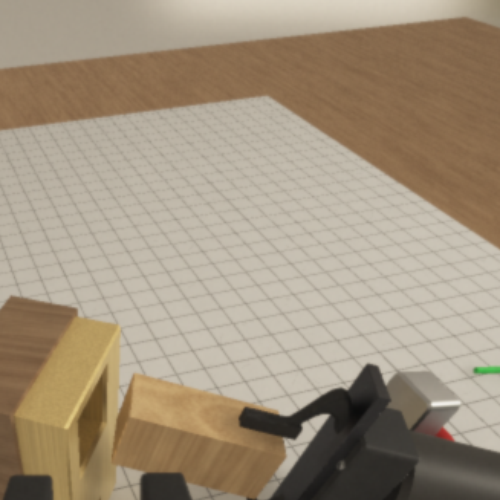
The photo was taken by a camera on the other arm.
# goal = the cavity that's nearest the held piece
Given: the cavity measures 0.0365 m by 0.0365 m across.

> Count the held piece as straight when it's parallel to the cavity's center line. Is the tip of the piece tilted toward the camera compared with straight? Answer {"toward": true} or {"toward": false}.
{"toward": true}

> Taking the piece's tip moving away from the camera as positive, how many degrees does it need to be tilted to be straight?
18°

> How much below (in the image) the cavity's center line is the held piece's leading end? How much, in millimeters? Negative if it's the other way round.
-4.9

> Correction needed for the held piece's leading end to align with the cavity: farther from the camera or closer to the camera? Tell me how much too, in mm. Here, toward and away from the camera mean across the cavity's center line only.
Unclear from this view: probably between 9.0 mm closer and 4.0 mm farther. A closer look or another angle would help.

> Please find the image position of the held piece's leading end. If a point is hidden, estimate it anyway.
(121, 418)

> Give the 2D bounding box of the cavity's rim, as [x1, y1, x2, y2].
[79, 368, 106, 474]

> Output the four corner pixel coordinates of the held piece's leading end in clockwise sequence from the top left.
(133, 374), (128, 416), (111, 461), (116, 419)

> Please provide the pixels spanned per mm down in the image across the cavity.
2.1

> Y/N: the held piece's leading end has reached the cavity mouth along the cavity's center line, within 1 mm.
No

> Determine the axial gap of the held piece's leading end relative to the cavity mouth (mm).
12.0 mm

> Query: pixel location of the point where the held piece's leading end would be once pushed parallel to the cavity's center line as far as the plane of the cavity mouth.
(98, 412)
